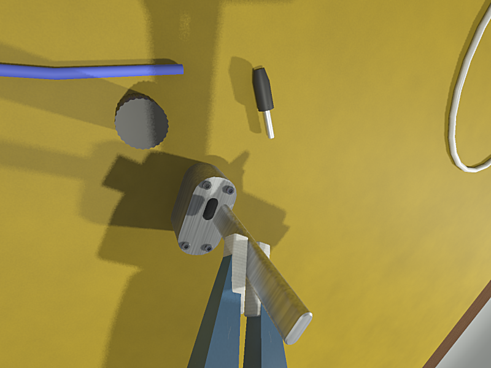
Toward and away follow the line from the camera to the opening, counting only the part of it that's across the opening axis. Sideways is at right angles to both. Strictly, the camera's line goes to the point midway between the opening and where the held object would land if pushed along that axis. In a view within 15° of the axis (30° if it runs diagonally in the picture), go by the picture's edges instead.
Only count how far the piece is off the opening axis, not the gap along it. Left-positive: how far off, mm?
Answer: -3 mm
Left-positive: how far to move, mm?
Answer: 3 mm
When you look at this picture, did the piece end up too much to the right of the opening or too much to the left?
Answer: right
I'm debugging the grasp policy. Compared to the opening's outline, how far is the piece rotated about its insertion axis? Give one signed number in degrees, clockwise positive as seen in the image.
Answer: 11°
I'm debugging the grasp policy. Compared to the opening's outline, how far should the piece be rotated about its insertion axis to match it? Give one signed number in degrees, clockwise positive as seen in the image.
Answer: -11°
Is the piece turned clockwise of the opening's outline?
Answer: Yes.
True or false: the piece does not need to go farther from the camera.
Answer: True
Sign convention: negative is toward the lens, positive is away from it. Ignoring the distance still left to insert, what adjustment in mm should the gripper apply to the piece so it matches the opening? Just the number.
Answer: -2
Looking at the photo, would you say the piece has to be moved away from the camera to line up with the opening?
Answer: No
